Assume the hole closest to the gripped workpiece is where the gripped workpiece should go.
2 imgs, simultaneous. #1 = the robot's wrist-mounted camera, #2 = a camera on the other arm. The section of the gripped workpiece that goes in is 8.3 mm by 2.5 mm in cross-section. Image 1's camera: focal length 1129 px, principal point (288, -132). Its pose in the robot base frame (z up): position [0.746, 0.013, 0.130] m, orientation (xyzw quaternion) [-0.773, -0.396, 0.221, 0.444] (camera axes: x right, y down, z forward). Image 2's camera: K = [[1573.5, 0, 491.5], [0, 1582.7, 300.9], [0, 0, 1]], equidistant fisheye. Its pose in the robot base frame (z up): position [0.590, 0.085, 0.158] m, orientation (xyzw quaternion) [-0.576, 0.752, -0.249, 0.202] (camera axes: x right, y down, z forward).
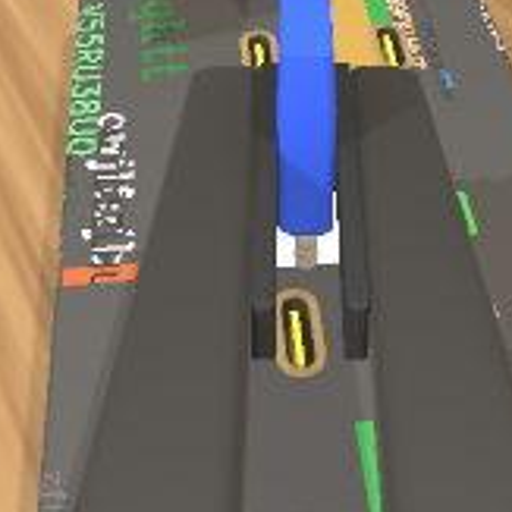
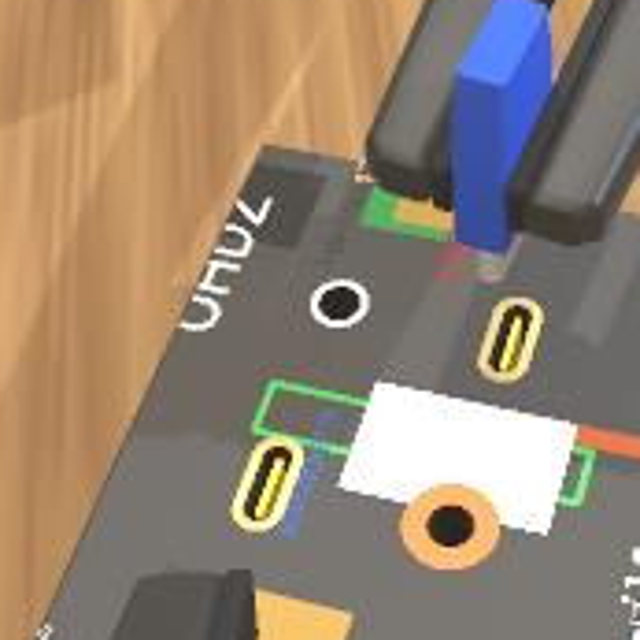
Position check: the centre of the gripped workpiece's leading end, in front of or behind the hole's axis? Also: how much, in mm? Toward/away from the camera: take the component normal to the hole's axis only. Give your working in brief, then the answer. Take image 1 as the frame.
Image 1: lower end at (305, 236), hole at (297, 331)
Image 2: lower end at (502, 251), hole at (510, 338)
Let g be the gap along the axis, d the offset away from image 1's camera, and s the offset to the right in image 1
s ≈ 0.6 mm
In image 1 it looks 8.9 mm out along the axis: 0.6 g + 0.8 d = 8.9
In image 2 it looks 8.4 mm out along the axis: 0.59 g - 0.74 d + 0.32 s = 8.4
Solving: g = 14.4 mm, d = 0.4 mm
=> 0.4 mm behind

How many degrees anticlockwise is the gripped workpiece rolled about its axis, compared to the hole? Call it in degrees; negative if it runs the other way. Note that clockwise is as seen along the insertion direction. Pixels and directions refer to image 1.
-6
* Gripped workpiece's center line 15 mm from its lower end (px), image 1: (305, 126)
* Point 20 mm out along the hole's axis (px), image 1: (300, 198)
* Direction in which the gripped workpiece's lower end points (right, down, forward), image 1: [0.00, 0.86, 0.51]
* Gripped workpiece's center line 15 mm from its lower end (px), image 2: (502, 145)
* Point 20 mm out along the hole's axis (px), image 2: (508, 213)
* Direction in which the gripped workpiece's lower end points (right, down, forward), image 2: [0.00, 0.61, 0.79]
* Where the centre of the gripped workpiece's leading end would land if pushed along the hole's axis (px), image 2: (504, 339)
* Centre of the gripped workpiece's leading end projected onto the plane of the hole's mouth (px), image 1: (303, 329)
